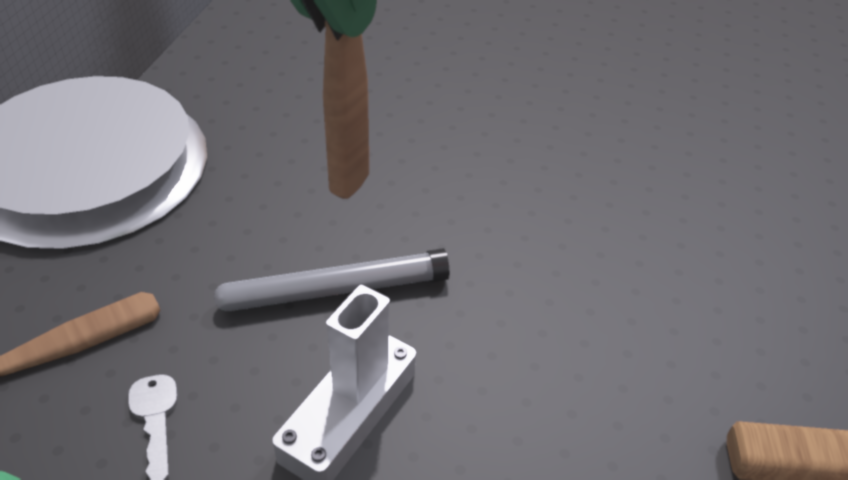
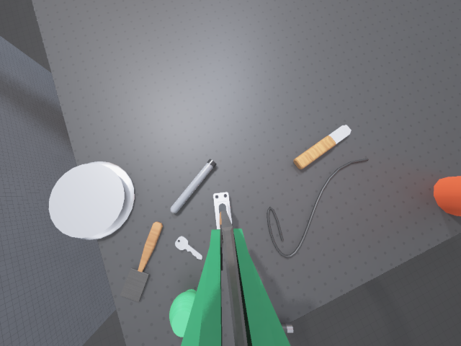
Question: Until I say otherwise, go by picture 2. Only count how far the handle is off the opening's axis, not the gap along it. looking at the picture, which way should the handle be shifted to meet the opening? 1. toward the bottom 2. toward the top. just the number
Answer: 2
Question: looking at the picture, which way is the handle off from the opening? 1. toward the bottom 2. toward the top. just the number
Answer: 1
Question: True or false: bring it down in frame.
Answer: False
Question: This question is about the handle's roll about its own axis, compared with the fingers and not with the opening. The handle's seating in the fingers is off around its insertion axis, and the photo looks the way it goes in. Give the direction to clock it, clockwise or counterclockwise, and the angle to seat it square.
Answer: clockwise, 5.0°
